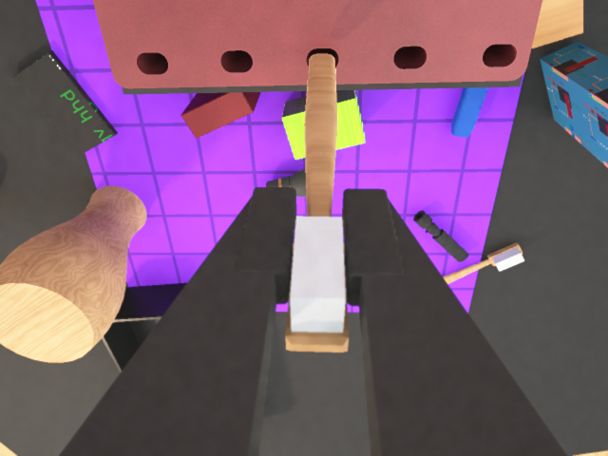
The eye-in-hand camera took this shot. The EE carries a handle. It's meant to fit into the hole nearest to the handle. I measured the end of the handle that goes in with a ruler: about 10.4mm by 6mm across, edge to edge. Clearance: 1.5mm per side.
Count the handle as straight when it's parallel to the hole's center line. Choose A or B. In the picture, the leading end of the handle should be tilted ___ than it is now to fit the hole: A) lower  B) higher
A
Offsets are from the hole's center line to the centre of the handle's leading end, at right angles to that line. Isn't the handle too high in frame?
Yes
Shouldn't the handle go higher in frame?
No
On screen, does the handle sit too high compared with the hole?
Yes
